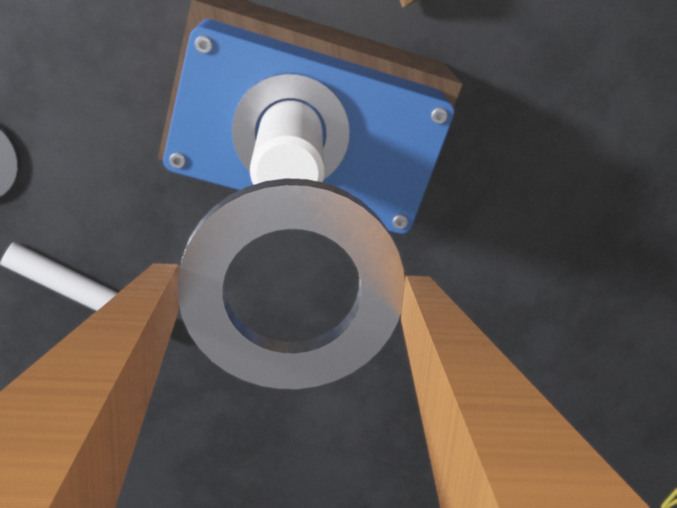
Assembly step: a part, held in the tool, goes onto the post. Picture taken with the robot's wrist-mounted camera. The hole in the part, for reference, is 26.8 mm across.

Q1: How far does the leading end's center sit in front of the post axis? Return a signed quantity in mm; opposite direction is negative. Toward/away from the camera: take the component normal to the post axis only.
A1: 8.4
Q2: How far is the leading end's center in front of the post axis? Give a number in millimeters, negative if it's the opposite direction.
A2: 8.4
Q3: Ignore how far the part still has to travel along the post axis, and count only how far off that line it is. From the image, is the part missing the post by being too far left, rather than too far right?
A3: No
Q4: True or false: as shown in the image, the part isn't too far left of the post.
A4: True
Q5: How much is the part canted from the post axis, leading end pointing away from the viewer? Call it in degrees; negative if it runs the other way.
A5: 1.8
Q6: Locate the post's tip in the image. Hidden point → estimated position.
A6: (287, 173)
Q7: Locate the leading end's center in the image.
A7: (292, 283)
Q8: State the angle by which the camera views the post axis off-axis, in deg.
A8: 19.0
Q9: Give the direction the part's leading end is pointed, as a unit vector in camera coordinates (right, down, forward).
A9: [-0.07, -0.40, 0.92]
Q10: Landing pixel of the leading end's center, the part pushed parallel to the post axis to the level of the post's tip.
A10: (298, 148)
